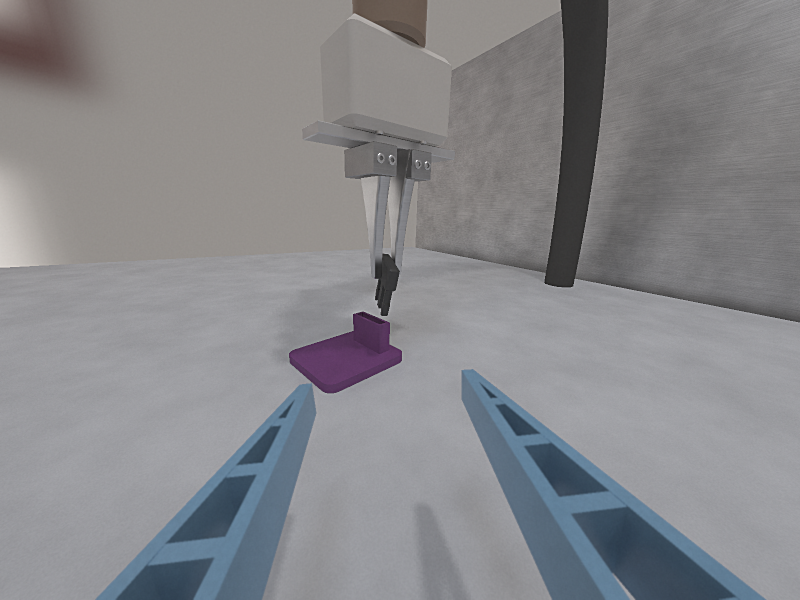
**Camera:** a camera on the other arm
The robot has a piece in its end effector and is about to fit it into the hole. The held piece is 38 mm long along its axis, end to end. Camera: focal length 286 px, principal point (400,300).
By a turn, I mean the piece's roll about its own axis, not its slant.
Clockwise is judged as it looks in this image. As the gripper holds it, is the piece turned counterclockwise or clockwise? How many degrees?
clockwise, 23 degrees
